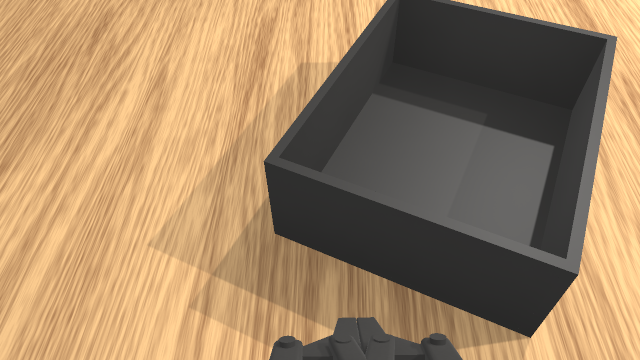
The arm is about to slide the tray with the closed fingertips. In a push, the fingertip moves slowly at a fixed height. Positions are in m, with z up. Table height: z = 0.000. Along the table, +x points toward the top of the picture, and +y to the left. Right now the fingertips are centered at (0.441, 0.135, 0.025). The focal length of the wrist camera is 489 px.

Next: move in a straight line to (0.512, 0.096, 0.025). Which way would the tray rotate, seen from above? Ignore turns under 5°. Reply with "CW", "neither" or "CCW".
neither

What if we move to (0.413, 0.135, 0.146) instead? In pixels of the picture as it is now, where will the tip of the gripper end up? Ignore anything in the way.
(425, 99)

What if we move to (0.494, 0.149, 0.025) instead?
(313, 206)
